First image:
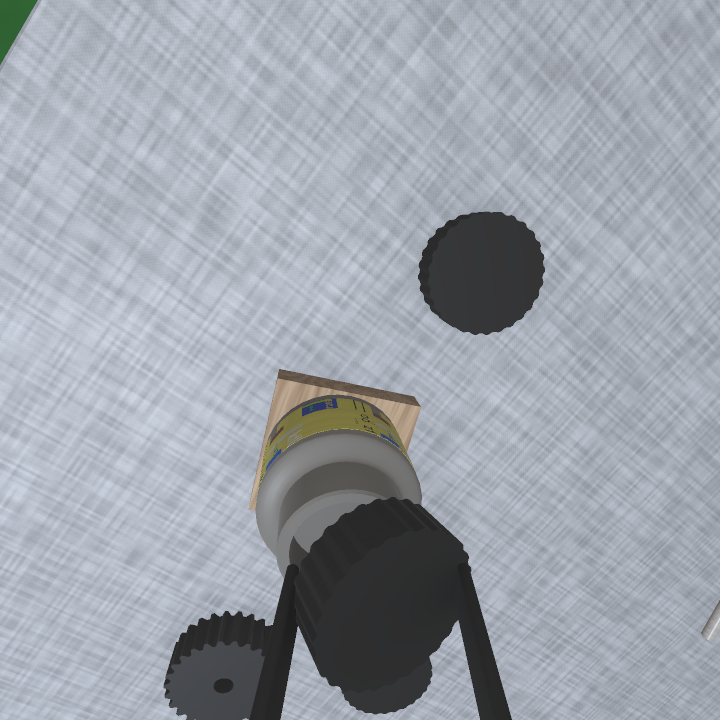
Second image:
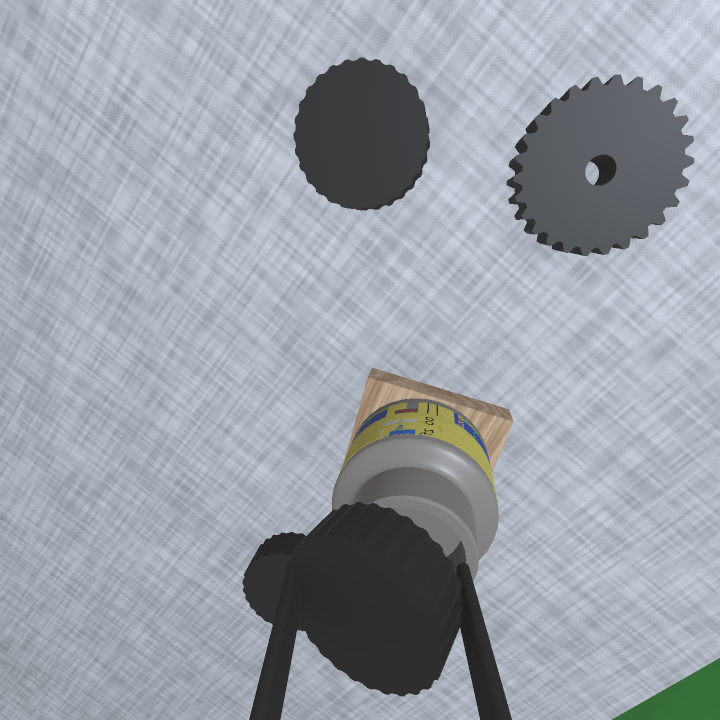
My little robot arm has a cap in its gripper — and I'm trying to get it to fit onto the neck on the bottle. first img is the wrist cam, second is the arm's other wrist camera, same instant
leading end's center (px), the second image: (384, 576)
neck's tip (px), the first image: (346, 551)
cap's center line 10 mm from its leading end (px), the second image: (366, 603)
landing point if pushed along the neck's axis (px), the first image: (366, 550)
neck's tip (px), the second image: (408, 557)
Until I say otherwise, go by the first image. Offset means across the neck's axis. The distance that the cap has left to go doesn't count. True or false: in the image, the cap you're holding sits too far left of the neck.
False
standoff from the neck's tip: 8.6 mm
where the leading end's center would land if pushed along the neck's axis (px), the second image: (388, 553)
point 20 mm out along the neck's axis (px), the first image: (354, 608)
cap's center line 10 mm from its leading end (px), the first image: (389, 598)
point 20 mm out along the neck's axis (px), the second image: (402, 615)
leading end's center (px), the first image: (371, 572)
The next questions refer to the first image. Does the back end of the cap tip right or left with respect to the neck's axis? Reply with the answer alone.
right
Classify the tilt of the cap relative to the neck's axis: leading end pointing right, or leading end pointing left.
left
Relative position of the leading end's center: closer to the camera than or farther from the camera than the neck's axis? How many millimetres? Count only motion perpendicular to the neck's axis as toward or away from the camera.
farther, 1.0 mm
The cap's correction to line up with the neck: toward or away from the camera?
Toward
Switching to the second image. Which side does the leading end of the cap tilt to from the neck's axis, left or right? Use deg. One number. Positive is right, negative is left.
19.9
